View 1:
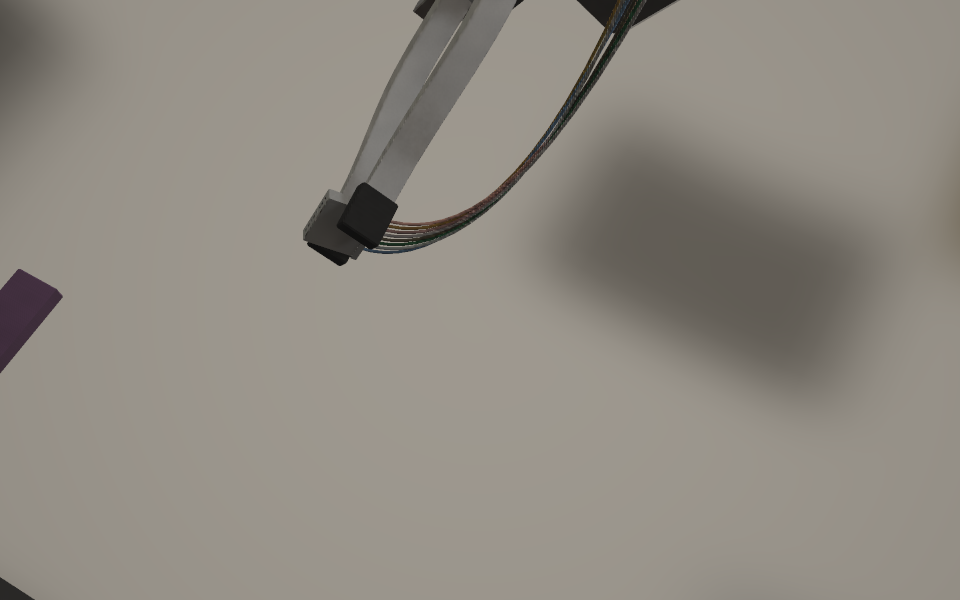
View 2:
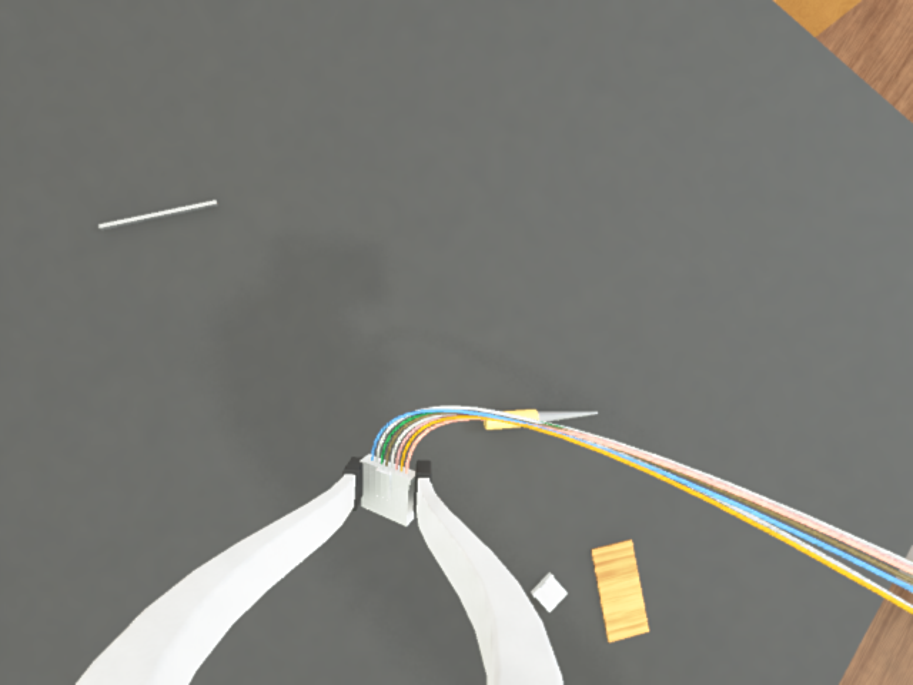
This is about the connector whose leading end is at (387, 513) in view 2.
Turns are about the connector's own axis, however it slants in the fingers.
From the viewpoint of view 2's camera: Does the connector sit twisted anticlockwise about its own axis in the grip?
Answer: no

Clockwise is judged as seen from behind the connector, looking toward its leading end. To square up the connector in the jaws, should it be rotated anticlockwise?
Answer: yes

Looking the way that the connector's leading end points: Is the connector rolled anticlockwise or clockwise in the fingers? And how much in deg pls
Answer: 29 degrees clockwise

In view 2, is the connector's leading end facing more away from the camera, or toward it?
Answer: away

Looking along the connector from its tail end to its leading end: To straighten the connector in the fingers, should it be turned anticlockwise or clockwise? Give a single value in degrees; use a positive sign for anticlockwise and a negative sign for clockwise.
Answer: 29
